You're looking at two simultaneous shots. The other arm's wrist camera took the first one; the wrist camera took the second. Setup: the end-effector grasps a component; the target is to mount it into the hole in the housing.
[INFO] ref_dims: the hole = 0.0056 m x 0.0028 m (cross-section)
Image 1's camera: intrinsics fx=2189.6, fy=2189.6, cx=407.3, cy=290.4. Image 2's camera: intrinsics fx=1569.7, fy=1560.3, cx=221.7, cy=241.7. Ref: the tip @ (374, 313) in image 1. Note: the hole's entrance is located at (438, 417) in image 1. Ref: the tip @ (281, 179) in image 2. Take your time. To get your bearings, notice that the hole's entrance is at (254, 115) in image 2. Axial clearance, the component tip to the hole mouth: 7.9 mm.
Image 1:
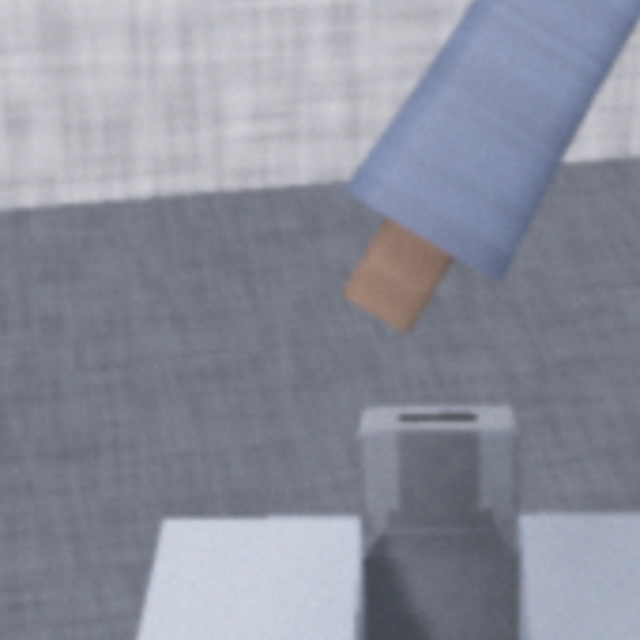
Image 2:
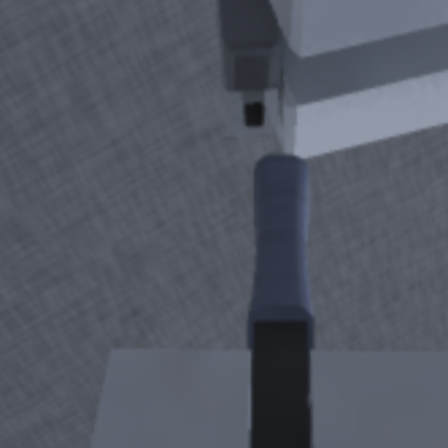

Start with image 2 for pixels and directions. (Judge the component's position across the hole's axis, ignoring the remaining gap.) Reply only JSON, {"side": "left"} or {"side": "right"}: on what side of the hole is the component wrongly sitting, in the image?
{"side": "right"}
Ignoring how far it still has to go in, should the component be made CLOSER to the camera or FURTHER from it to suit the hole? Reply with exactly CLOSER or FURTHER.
CLOSER
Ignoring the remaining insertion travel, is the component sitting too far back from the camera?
Yes.
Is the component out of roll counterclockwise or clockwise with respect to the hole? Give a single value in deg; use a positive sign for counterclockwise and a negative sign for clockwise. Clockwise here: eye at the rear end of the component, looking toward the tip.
0
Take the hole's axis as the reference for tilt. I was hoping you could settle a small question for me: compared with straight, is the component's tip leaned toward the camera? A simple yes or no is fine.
No
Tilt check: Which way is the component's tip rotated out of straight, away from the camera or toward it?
The tip is rotated 32° away from the camera.
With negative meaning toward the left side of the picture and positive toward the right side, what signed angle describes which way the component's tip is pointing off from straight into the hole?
+2°
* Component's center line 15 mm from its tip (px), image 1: (490, 120)
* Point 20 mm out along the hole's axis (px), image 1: (433, 127)
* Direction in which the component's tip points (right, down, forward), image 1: [-0.51, 0.86, 0.07]
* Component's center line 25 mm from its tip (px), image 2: (281, 260)
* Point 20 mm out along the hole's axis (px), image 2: (265, 238)
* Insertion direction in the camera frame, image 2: [-0.06, -0.84, 0.54]
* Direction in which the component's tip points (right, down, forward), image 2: [0.04, -0.43, 0.90]
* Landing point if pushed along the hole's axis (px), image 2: (277, 132)
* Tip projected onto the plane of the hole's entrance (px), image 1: (377, 429)
